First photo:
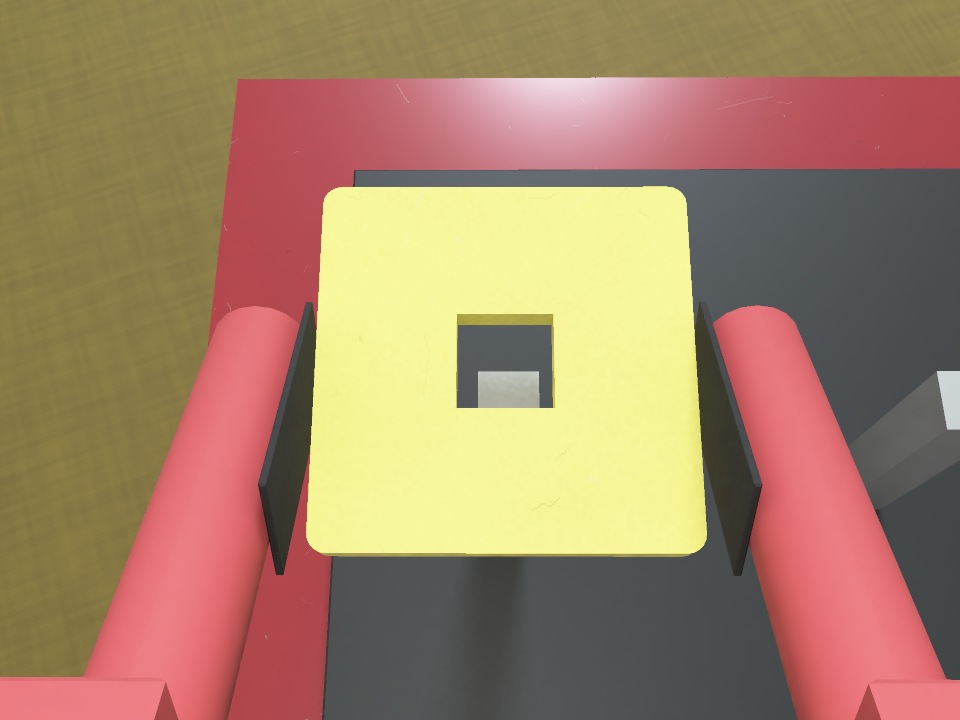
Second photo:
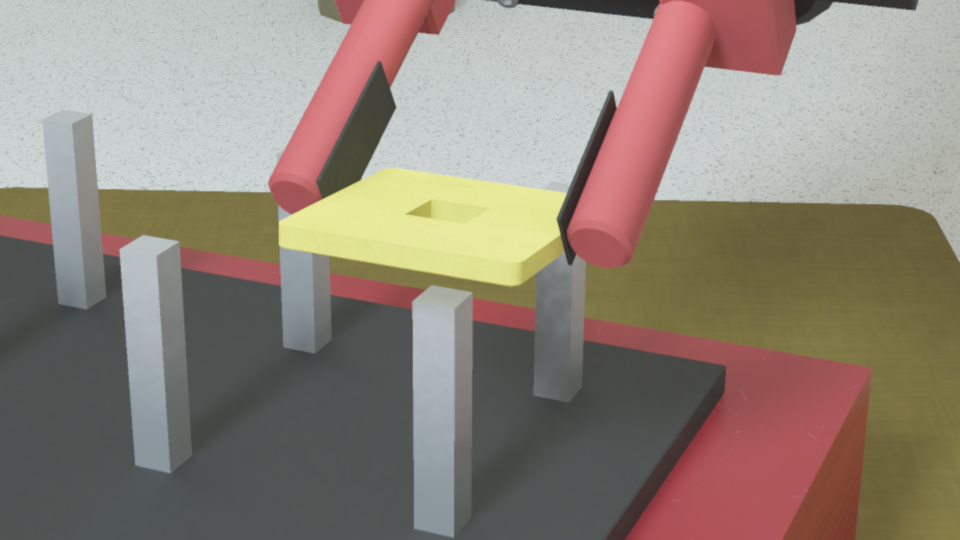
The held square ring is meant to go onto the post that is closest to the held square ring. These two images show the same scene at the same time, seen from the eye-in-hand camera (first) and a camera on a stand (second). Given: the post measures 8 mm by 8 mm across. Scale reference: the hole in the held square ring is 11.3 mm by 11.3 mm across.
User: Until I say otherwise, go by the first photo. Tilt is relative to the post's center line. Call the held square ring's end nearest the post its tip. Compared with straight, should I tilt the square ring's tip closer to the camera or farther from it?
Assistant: Closer to the camera.
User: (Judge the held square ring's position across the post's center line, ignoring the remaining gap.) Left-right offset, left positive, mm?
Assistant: 0.6 mm
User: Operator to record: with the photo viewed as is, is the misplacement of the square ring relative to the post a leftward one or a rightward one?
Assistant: Leftward
